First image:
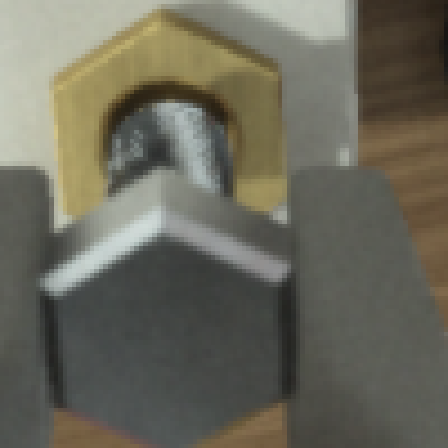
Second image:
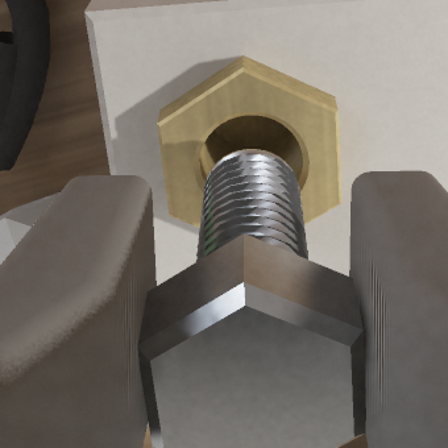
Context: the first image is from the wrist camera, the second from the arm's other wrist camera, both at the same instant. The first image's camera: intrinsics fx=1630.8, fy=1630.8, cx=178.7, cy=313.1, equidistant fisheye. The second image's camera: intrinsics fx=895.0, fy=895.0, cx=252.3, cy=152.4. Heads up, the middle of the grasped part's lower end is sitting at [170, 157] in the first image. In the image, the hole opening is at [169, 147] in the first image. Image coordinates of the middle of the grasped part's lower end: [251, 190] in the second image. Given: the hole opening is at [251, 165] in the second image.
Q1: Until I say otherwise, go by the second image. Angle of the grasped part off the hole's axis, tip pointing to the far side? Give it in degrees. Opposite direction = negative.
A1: 0

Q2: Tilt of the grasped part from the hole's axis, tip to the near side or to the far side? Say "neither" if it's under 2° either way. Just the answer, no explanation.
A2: neither

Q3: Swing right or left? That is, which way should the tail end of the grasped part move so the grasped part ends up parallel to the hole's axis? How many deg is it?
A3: 0°

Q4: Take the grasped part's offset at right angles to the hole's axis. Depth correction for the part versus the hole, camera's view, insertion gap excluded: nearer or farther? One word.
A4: nearer

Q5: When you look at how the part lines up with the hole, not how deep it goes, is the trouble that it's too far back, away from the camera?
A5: Yes
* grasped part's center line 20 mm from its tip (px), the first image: [170, 243]
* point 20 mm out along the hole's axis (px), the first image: [169, 229]
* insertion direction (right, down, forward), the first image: [0.00, -0.45, 0.89]
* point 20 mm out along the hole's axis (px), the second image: [252, 245]
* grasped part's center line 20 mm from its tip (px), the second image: [252, 279]
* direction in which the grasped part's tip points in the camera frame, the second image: [-0.01, -0.41, 0.91]
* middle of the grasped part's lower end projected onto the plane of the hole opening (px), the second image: [251, 172]
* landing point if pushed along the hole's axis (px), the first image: [170, 137]
